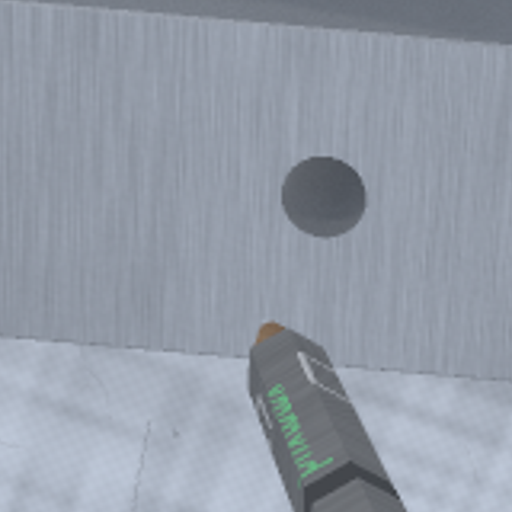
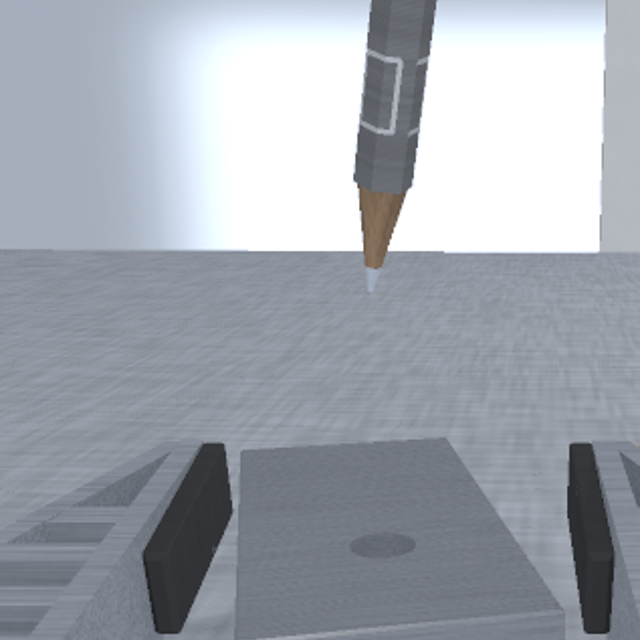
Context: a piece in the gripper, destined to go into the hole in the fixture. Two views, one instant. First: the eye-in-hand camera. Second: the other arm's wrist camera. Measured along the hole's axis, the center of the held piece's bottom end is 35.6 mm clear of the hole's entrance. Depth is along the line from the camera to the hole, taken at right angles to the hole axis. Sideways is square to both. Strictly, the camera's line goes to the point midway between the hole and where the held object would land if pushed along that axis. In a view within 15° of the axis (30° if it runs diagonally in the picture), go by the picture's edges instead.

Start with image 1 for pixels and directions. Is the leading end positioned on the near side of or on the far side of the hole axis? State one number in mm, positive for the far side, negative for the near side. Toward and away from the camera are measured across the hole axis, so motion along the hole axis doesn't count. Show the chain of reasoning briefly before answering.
Image 1: leading end at (265, 322), hole at (323, 197)
Image 2: leading end at (370, 291), hole at (382, 545)
Let g be the gap along the axis, d the offset away from image 1's camera, and s the offset to the right in image 1
s ≈ 0.7 mm
In image 1 it looks 12.8 mm out along the axis: 0.35 g + 0.94 d = 12.8
In image 2 it looks 32.8 mm out along the axis: 0.93 g + 0.11 d - 0.35 s = 32.8
Solving: g = 35.5 mm, d = 0.4 mm
Final answer: 0.4

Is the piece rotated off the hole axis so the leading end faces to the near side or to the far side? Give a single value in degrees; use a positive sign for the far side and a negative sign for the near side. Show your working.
Leading end at (265, 322)
30 mm back along its center line: (310, 425)
If it were straight, that would be at (193, 459)
The difference has a component of 72.8 px to the near side
At about 11.43 px/mm, that's 72.8 / 11.43 = 6.4 mm
Its tail end leans asin(6.4 / 30) = 12° that way, so its leading end points to the far side
Final answer: 12
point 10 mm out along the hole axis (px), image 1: (308, 226)
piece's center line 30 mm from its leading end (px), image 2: (398, 52)
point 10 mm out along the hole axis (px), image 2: (380, 477)
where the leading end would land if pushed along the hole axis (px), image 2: (378, 546)
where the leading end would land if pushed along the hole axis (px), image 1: (327, 203)

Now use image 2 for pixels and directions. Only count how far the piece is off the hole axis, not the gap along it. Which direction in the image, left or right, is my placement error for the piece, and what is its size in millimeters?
Left, 0.6 mm

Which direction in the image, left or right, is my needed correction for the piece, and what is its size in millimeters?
Right, 0.6 mm
